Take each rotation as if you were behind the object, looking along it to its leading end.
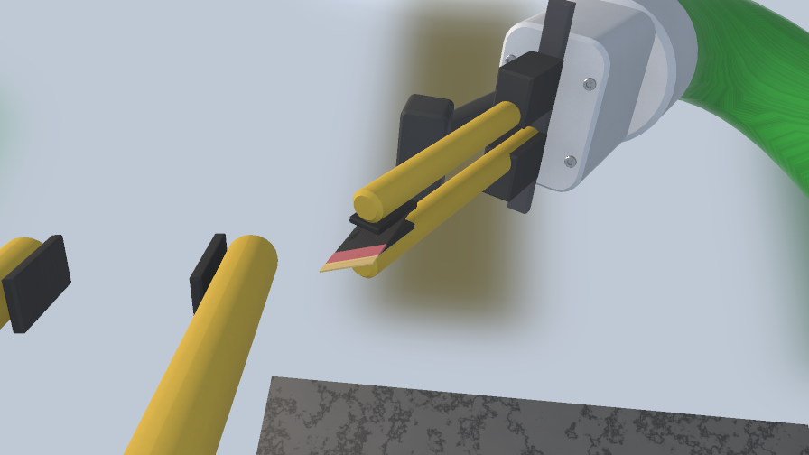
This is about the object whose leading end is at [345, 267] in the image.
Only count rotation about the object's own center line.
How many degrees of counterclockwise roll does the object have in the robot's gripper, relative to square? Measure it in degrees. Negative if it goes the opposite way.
-27.1
